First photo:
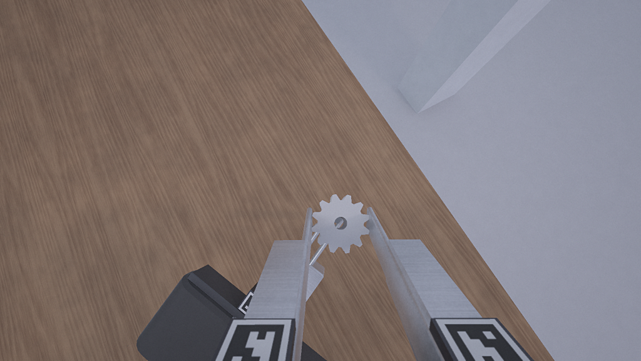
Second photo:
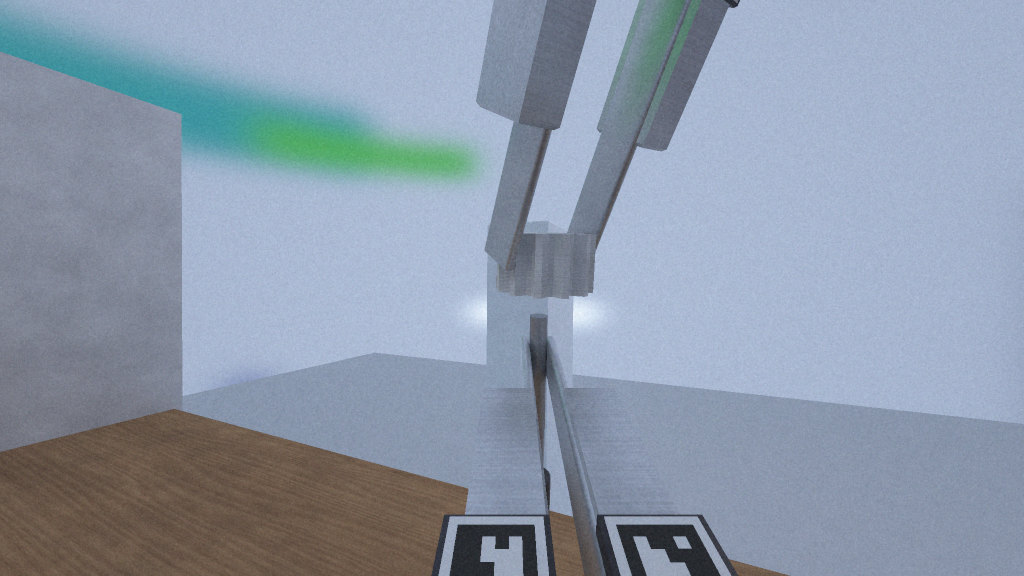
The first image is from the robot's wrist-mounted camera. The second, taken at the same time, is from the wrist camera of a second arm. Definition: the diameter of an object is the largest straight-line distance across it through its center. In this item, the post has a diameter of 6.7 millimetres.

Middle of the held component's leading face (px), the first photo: (337, 222)
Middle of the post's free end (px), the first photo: (336, 218)
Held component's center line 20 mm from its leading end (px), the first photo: (340, 223)
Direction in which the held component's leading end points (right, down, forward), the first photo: [-0.01, 0.15, 0.99]
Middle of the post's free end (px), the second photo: (538, 315)
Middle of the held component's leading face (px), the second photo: (543, 289)
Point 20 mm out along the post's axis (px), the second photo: (540, 262)
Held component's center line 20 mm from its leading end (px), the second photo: (545, 234)
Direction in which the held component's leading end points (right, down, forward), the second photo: [-0.02, 0.99, 0.17]
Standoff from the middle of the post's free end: 10.2 mm
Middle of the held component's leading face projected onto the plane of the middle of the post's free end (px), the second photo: (543, 317)
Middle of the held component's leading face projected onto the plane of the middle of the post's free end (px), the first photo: (336, 221)

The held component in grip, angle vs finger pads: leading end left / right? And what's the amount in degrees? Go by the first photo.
Left, 1 degree

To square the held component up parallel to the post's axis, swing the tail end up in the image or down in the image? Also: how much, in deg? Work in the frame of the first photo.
0 degrees

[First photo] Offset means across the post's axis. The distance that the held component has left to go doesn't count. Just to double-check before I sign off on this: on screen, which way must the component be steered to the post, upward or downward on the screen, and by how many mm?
Upward, 2.4 mm

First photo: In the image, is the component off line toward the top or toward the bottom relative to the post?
Toward the bottom

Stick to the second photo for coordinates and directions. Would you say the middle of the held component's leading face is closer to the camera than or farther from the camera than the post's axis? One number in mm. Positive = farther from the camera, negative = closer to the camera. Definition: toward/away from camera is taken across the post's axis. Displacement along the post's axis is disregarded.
-1.8

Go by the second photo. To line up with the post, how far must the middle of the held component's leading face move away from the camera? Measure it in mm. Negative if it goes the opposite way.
1.8

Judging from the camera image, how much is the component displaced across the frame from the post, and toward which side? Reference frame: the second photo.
1.6 mm toward the right

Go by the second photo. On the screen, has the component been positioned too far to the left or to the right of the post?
It has been positioned too far to the right.
